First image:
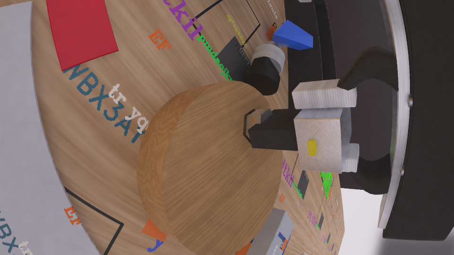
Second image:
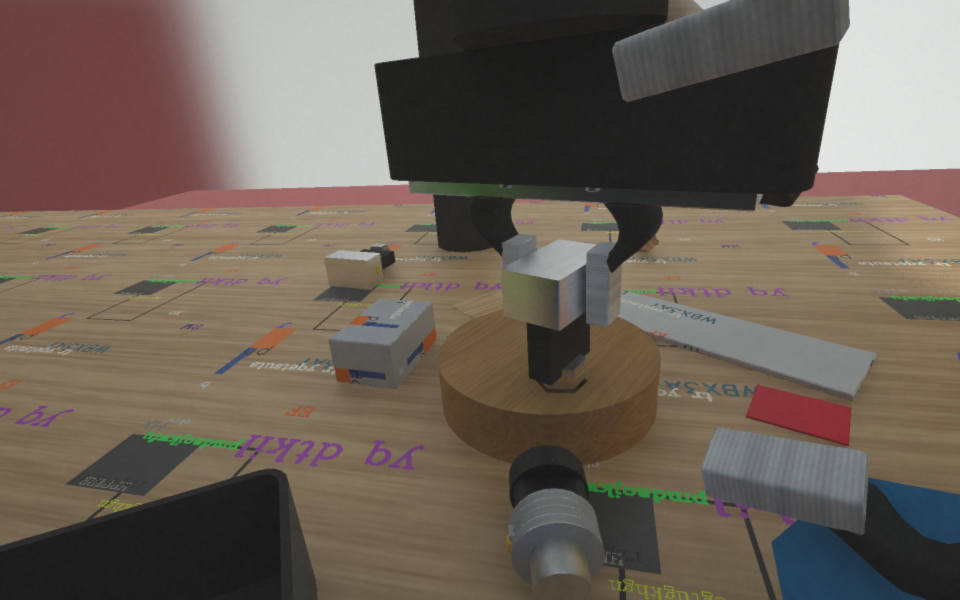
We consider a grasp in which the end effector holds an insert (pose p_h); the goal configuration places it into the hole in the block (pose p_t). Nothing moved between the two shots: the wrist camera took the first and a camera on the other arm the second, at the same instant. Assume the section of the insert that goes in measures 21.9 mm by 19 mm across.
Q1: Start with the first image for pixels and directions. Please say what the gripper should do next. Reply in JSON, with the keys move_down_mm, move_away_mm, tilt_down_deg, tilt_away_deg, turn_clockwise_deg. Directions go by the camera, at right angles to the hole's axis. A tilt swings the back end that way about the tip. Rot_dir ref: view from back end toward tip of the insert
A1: {"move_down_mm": -0.1, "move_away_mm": -0.1, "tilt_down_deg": 0, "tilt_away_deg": 0, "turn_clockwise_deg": 0}
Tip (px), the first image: [254, 127]
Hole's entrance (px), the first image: [253, 126]
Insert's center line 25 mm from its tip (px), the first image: [292, 126]
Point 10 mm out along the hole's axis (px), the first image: [267, 126]
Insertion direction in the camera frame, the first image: [-0.75, 0.00, 0.66]
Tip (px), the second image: [560, 377]
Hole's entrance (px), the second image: [560, 380]
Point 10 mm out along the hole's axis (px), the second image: [560, 359]
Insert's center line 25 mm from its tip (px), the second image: [559, 326]
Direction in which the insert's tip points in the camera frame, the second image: [0.08, 0.92, 0.38]
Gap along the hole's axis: 1 mm
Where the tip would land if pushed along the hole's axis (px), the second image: [560, 379]
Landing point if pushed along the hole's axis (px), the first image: [253, 127]
